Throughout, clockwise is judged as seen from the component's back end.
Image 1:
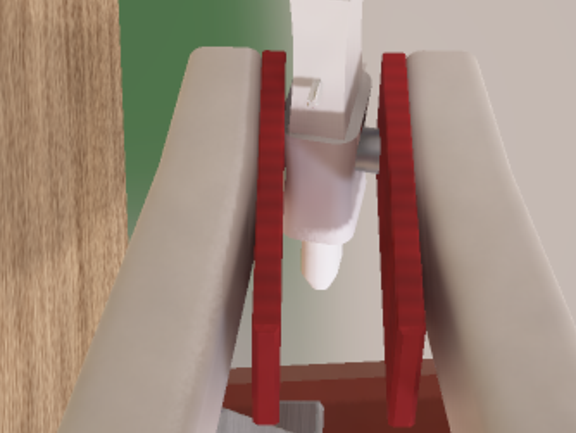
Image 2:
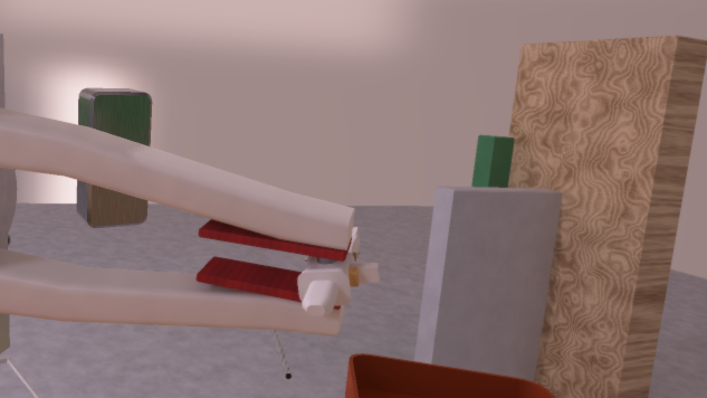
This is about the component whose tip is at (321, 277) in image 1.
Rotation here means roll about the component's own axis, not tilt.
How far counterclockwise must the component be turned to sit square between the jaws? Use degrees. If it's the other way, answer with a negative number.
+12
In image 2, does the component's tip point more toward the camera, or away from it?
Toward
